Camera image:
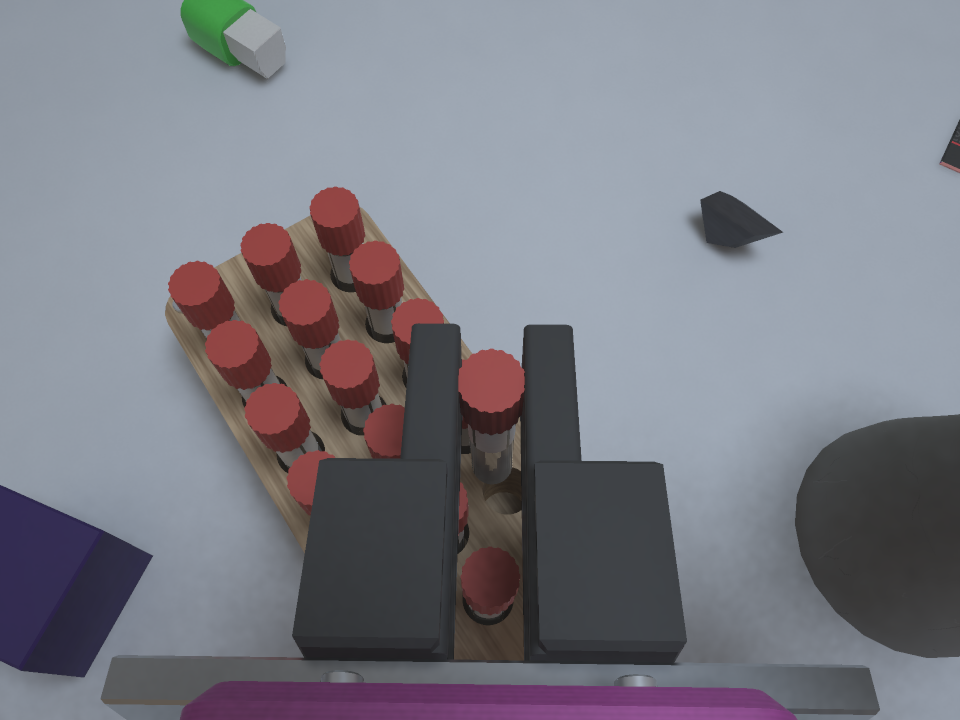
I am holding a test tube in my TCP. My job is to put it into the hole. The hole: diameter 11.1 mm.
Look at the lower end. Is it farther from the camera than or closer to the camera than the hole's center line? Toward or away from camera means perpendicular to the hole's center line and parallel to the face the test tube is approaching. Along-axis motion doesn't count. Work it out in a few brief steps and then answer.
Lower end at (492, 465), hole at (507, 490)
Gap along the axis ≈ 9.5 mm
Pushed straight in, it lands at (491, 477)
Its miss has a component of 11.0 px farther from the camera
Scale that way ≈ 4.28 px/mm
Offset = 11.0 / 4.28 = 2.6 mm
=> Farther

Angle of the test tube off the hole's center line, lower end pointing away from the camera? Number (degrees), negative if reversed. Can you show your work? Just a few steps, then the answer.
If it were straight, the test tube would be seen about 16° from end-on
It's seen about 15° from end-on
Its top leans 16 - 15 = 1° closer to the camera, so its lower end points farther from the camera
=> 1

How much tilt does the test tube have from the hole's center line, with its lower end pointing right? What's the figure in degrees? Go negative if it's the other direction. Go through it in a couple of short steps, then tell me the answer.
Lower end at (492, 465)
50 mm back along its center line: (491, 385)
If it were straight, that would be at (498, 378)
The difference has a component of 6.1 px left
At about 6.19 px/mm, that's 6.1 / 6.19 = 1.0 mm
Its top leans asin(1.0 / 50) = 1° that way, so its lower end points right
=> 1

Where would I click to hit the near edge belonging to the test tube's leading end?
(490, 483)

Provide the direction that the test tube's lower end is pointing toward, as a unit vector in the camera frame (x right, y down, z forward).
[0.01, 0.38, 0.93]

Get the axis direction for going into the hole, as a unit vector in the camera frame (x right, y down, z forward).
[-0.01, 0.40, 0.92]
